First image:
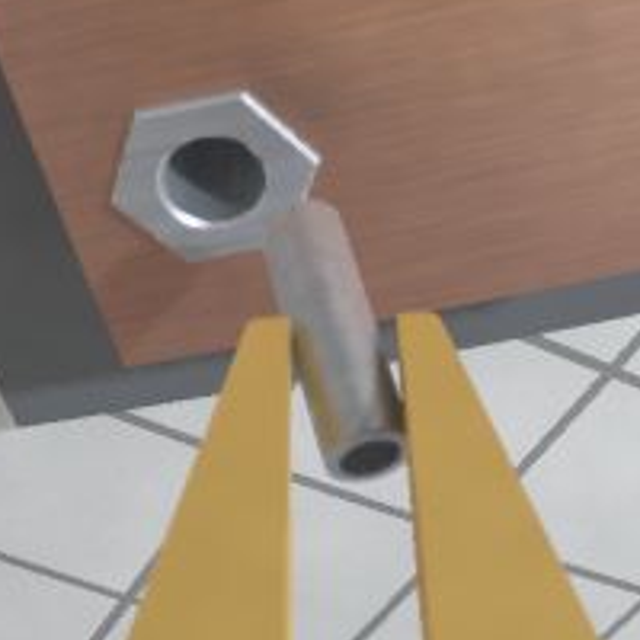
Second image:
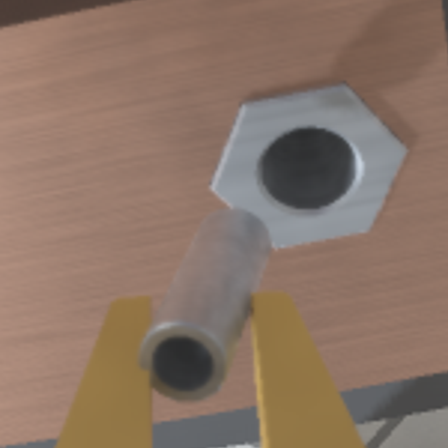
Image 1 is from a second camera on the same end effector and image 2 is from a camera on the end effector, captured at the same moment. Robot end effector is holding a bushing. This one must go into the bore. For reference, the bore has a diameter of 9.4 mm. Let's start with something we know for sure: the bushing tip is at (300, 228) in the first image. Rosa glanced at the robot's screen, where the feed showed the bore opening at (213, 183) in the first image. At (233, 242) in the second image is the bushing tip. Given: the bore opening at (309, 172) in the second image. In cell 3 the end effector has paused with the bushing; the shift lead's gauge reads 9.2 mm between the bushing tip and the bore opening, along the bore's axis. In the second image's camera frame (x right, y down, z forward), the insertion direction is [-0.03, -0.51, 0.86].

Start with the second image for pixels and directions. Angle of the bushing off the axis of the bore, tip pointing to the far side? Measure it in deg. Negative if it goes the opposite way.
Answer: 13

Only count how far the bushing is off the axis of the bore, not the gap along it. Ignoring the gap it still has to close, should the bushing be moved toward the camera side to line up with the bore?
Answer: Yes

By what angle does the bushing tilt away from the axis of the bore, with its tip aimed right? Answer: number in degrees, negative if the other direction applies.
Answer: 10

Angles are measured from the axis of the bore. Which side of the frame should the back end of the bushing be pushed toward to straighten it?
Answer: Right

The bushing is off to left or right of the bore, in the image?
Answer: Left

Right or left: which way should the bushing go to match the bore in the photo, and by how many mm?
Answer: Right, 7.8 mm
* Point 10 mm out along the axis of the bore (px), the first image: (209, 253)
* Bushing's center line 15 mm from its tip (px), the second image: (202, 316)
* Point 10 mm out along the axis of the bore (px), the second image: (318, 230)
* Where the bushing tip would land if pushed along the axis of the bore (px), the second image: (230, 188)
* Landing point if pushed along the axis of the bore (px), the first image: (298, 165)
